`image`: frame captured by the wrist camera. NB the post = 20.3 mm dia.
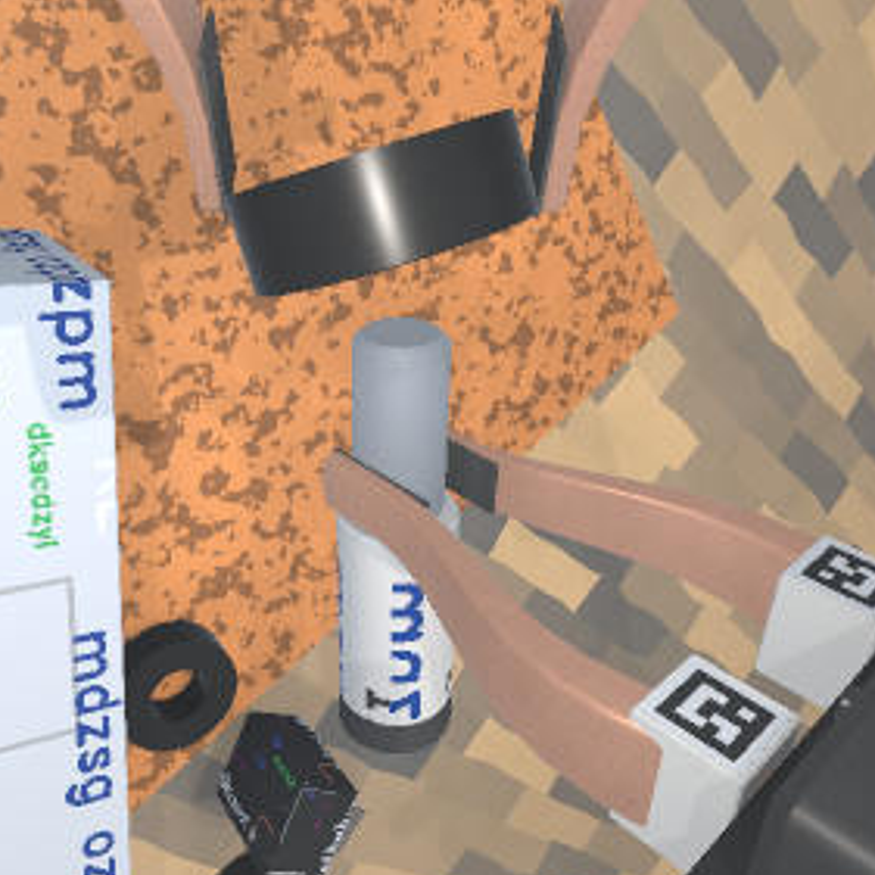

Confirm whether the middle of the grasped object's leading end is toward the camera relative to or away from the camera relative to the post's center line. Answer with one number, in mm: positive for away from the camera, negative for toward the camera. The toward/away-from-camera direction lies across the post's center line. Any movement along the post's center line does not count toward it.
-32

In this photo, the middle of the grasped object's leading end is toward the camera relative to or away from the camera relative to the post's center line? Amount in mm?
32 mm toward

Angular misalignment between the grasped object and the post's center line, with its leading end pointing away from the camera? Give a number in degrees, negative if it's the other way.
-12.2

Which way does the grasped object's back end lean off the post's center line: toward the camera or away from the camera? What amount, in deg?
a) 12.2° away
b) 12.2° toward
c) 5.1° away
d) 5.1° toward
a

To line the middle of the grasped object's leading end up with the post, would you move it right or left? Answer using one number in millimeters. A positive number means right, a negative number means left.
1

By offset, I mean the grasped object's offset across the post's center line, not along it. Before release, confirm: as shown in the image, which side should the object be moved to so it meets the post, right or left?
Right

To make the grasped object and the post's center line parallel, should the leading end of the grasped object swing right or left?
Left
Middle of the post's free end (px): (401, 332)
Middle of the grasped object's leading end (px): (395, 252)
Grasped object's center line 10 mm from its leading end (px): (377, 190)
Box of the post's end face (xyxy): [361, 317, 441, 347]
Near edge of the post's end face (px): (401, 347)
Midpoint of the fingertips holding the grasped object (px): (381, 192)
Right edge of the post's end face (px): (441, 332)
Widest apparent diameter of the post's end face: 80 px
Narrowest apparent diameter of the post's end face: 30 px
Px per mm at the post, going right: 5.0
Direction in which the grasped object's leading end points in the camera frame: [0.29, 0.93, 0.21]
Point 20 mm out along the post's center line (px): (403, 235)
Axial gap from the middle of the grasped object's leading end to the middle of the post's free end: 27 mm
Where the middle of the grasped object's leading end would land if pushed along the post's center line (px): (393, 403)
